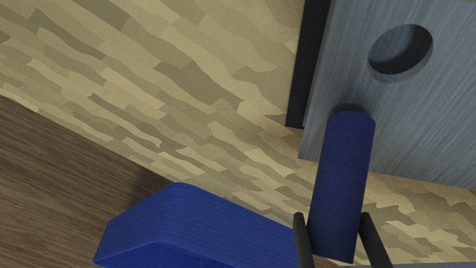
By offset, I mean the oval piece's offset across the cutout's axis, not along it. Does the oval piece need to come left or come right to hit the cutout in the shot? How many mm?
Right, 14.0 mm
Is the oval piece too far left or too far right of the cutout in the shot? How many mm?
Left, 14.0 mm
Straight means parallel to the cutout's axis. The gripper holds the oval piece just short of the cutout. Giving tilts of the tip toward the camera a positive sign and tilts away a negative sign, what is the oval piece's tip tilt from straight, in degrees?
+14°
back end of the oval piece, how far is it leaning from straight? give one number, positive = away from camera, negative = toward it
+14°
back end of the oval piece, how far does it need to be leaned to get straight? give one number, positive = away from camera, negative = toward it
-14°
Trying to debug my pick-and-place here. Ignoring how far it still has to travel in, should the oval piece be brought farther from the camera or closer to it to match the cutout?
Closer
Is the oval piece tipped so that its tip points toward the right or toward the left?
Its tip points toward the right.
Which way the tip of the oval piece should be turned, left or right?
It should be turned to the left.
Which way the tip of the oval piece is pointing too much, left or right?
It points too much to the right.
